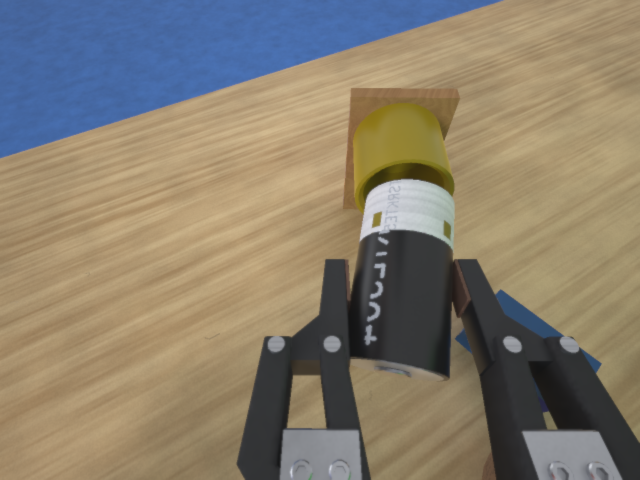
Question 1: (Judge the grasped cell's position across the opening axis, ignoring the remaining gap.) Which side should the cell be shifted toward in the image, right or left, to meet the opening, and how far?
Left, 1.6 mm
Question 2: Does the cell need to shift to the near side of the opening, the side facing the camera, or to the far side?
far
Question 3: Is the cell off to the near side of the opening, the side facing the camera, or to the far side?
near
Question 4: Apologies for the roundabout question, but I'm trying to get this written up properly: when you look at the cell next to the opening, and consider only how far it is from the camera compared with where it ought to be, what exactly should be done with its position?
Move it farther from the camera
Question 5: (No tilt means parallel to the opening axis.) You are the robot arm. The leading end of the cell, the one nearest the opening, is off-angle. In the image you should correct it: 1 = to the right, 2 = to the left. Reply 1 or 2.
2
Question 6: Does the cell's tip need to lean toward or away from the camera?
It needs to lean away from the camera.
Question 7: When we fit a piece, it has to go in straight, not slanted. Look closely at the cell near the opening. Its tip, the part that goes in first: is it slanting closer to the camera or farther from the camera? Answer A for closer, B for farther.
A
